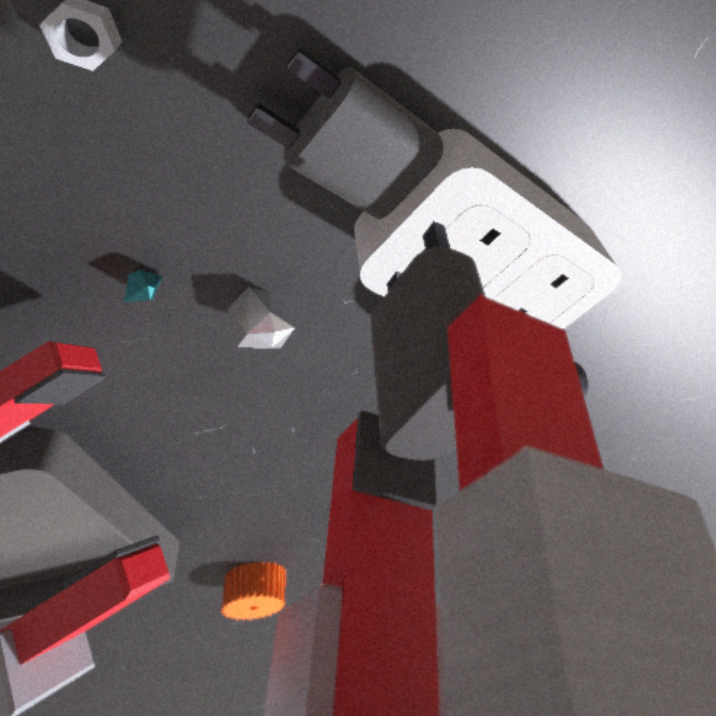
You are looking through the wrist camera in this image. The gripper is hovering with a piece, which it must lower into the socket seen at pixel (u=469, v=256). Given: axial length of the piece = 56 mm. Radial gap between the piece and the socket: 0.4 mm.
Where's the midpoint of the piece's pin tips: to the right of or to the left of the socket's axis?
Left
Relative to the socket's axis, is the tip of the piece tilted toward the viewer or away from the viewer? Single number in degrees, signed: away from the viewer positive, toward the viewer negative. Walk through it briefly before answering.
If it were straight, the piece would be seen about 42° from end-on
It's seen about 44° from end-on
Its tail end leans 44 - 42 = 2° away from the viewer, so its tip points toward the viewer
So: -2
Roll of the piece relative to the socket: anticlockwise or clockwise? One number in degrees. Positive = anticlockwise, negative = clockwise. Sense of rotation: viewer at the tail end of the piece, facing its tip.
11
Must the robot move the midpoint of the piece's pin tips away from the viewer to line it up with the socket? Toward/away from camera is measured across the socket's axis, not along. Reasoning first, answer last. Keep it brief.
Tip at (414, 254), socket at (469, 256)
Gap along the axis ≈ 20.9 mm
Pushed straight in, it lands at (403, 214)
Its miss has a component of 60.3 px toward the viewer
Scale that way ≈ 2.16 px/mm
Offset = 60.3 / 2.16 = 27.9 mm
So: Yes
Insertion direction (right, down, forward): [-0.16, -0.62, 0.77]
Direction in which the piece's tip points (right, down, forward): [-0.12, -0.65, 0.75]
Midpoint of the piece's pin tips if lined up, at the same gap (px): (484, 296)
